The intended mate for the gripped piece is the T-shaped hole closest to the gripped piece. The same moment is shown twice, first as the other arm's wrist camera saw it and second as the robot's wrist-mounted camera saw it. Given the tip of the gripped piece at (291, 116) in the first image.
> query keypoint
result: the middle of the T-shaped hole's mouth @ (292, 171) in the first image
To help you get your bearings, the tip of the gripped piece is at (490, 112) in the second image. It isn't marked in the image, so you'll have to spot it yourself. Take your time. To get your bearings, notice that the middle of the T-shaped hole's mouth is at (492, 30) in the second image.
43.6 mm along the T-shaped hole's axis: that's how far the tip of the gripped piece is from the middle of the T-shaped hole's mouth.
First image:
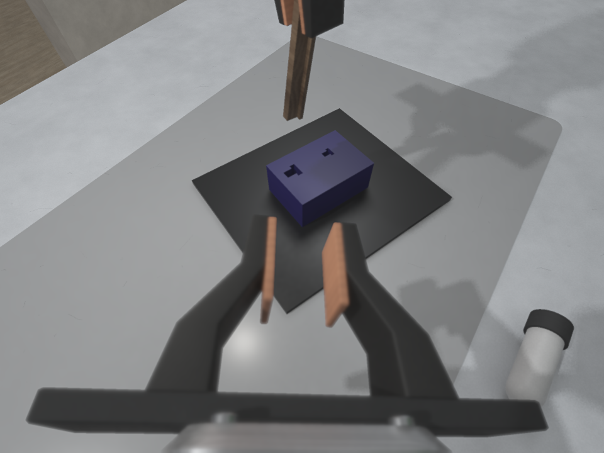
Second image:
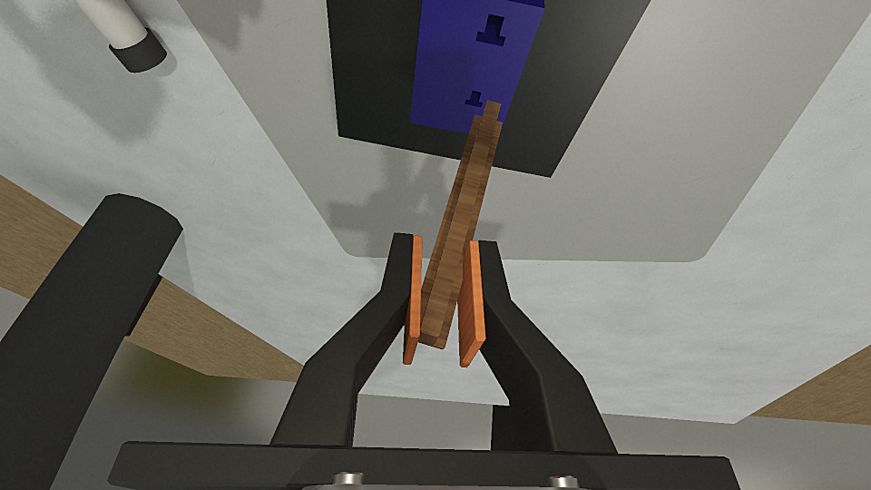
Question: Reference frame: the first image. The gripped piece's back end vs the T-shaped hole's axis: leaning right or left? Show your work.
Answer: Tip at (291, 116)
30 mm back along its center line: (297, 71)
If it were straight, that would be at (290, 68)
The difference has a component of 7.0 px right
At about 1.92 px/mm, that's 7.0 / 1.92 = 3.6 mm
Its back end leans asin(3.6 / 30) = 7° that way, so its tip points left
Answer: Right
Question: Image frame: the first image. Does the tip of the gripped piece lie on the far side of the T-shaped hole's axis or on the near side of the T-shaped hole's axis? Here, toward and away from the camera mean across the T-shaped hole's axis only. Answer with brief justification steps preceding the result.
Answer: The first image: tip at (291, 116), T-shaped hole at (292, 171)
The second image: tip at (490, 112), T-shaped hole at (492, 30)
Let g be the gap along the axis, d the offset away from the first image's camera, and s the offset to the right in the first image
s ≈ 0.9 mm
In the first image it looks 32.4 mm out along the axis: 0.69 g + 0.73 d = 32.4
In the second image it looks 1.9 mm across the axis (right is positive): 0.73 d - 0.68 s = 1.9
Solving: g = 43.3 mm, d = 3.4 mm
Answer: Far side
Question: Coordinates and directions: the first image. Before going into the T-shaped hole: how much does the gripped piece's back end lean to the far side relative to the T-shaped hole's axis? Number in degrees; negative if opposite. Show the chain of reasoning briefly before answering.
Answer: Tip at (291, 116)
30 mm back along its center line: (297, 71)
If it were straight, that would be at (290, 68)
The difference has a component of 2.1 px to the near side
At about 1.09 px/mm, that's 2.1 / 1.09 = 1.9 mm
Its back end leans asin(1.9 / 30) = 4° that way, so its tip points to the far side
Answer: -4
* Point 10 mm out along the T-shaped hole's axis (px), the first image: (291, 161)
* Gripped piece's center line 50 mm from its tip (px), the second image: (455, 239)
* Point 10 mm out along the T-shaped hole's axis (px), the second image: (491, 45)
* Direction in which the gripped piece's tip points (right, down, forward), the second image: [0.26, -0.84, 0.48]
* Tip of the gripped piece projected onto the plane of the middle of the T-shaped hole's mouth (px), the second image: (497, 37)
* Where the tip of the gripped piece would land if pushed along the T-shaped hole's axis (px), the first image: (293, 168)
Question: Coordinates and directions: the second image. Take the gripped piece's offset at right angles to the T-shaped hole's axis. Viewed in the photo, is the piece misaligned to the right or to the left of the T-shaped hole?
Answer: Right
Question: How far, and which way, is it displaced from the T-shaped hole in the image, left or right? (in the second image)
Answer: 1.9 mm right
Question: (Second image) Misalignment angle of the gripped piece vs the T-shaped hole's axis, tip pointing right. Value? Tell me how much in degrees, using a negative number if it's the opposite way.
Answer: +8
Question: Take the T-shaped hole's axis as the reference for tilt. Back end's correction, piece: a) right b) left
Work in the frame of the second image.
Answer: a
